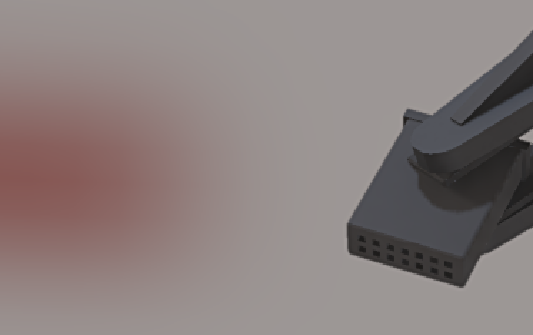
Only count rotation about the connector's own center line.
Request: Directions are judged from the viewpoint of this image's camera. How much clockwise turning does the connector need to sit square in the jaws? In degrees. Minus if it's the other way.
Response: -18

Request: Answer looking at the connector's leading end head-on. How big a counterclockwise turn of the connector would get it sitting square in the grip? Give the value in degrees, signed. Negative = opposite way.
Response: 18
